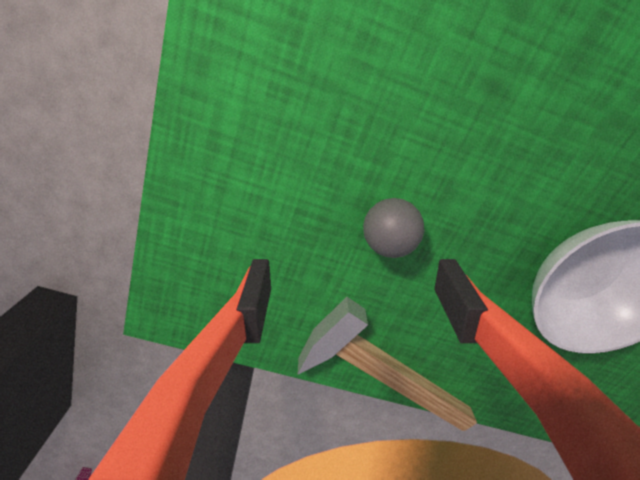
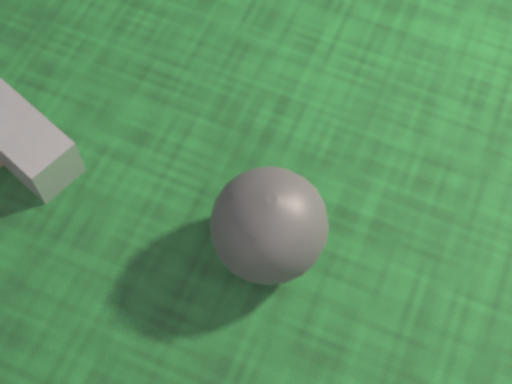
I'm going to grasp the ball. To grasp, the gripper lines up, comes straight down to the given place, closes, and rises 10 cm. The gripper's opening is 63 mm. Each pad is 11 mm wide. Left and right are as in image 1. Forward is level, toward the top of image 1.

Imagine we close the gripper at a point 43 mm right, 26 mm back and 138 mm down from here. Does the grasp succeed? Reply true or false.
false
